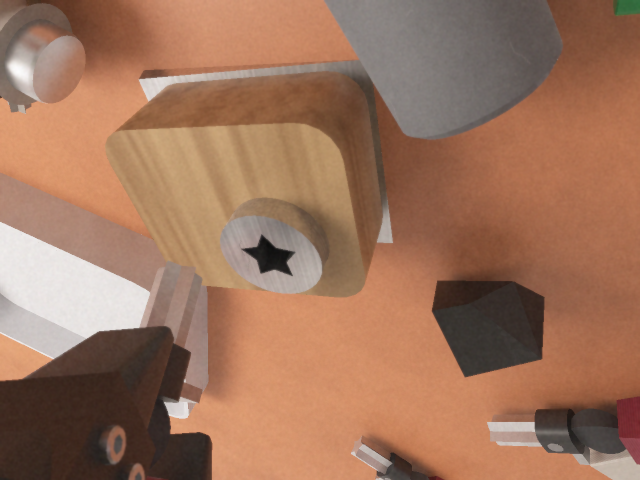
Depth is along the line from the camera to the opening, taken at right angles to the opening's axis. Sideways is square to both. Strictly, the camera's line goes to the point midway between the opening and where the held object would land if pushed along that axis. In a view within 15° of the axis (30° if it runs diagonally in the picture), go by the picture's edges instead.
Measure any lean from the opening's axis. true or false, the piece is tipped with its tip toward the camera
true

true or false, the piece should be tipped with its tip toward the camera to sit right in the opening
false

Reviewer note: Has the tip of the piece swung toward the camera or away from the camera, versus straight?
The tip has swung 13° toward the camera.

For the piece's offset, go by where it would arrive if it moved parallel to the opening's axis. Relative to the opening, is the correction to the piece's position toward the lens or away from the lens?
Toward the lens

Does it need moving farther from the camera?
No.

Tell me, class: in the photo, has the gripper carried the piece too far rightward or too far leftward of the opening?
It has carried it too far leftward.

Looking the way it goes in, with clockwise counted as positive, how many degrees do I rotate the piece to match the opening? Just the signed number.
+3

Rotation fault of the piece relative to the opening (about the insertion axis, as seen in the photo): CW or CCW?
CCW

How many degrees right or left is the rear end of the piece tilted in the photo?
15° right.

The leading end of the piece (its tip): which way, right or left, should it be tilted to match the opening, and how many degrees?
Right, 15°
